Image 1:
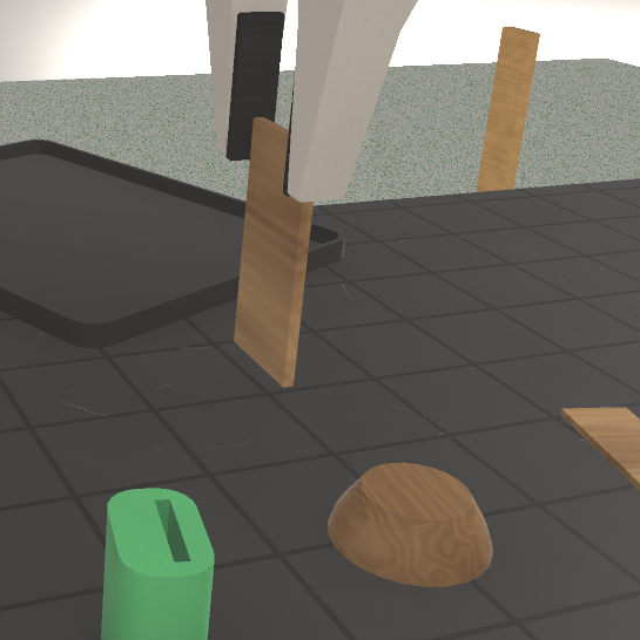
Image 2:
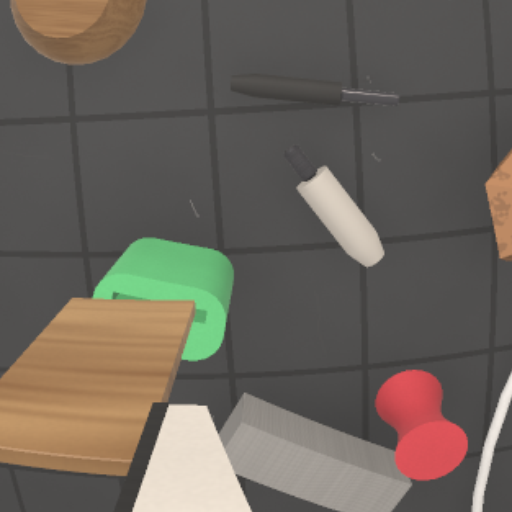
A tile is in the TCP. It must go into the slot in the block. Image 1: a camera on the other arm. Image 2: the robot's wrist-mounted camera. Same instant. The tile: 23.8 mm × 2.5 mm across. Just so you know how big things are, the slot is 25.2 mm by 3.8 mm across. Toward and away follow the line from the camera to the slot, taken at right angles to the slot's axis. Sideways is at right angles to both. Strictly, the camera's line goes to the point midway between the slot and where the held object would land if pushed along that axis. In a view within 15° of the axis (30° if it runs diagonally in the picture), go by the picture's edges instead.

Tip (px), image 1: (262, 363)
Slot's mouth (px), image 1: (172, 529)
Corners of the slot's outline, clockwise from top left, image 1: (154, 499), (169, 499), (191, 561), (174, 562)
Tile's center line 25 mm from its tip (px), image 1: (272, 256)
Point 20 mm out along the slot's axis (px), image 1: (177, 452)
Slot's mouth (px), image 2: (158, 308)
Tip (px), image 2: (133, 305)
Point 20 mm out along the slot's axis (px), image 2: (143, 339)
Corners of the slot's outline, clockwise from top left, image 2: (112, 291), (207, 310), (205, 323), (111, 304)
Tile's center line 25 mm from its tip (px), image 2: (99, 362)
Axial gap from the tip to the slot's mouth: 41.8 mm
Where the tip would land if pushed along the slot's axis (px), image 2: (168, 246)
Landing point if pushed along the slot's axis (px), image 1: (246, 526)

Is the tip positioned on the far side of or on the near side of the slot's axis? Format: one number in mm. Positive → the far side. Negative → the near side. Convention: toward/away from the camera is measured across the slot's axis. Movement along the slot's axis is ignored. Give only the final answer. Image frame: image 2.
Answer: -16.6

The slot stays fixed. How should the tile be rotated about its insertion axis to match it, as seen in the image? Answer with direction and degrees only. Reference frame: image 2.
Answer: clockwise 12 degrees

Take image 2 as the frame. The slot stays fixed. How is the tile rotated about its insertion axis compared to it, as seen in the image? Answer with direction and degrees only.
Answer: counterclockwise 12 degrees

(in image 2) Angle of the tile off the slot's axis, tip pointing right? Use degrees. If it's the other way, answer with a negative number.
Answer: 0

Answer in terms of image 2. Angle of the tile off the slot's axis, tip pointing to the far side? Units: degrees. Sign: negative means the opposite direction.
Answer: 0
